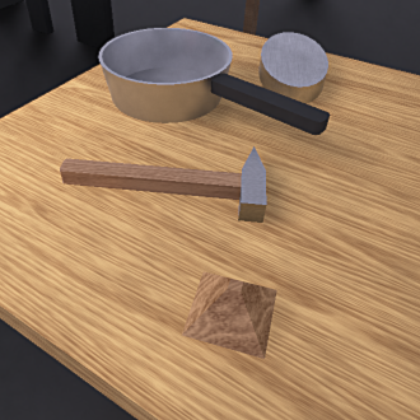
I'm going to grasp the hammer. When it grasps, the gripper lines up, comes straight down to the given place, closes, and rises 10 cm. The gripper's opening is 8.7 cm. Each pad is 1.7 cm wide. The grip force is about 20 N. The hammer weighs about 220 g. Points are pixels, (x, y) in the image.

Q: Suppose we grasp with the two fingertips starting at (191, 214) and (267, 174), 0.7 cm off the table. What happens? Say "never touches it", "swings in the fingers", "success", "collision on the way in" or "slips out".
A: success
